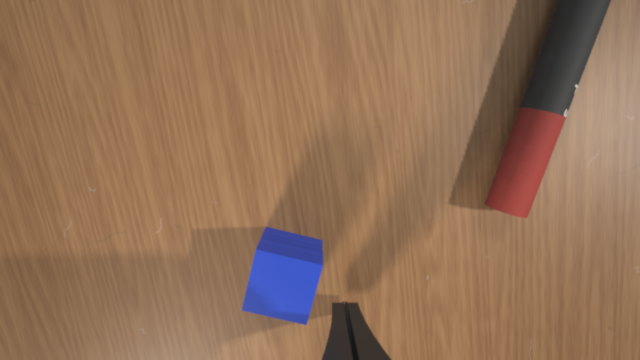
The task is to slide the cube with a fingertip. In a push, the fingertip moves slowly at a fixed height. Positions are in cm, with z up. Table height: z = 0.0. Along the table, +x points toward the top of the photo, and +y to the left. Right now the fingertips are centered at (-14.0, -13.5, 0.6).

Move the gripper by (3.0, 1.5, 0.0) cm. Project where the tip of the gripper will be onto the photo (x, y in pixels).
(310, 244)

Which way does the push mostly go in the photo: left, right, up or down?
up

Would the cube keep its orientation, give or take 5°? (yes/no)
no
